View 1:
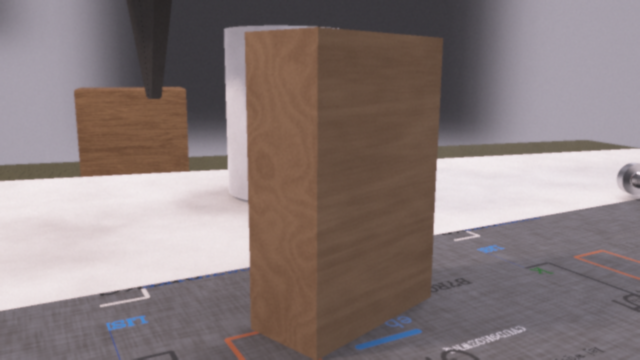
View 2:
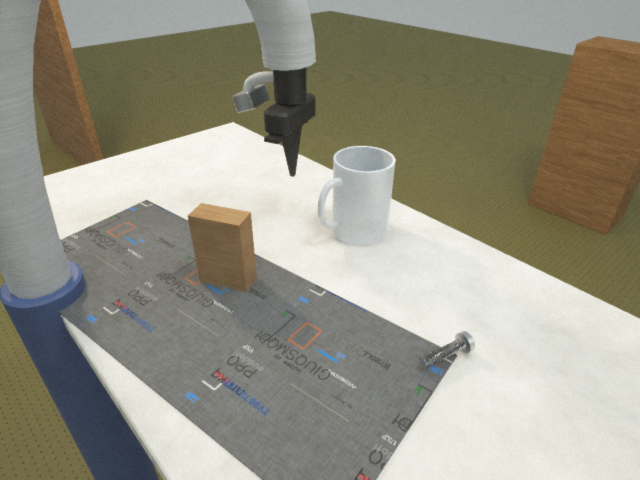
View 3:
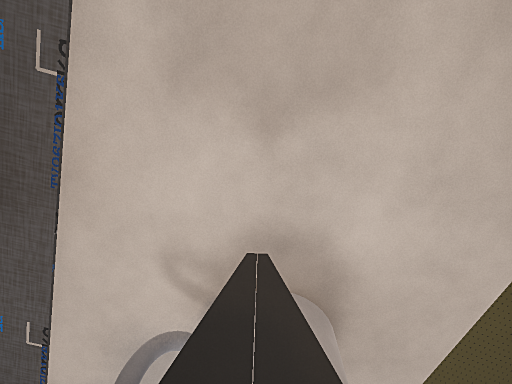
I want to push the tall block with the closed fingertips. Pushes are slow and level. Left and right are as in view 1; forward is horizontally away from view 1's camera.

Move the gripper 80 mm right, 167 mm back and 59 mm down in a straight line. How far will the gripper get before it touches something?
About 148 mm
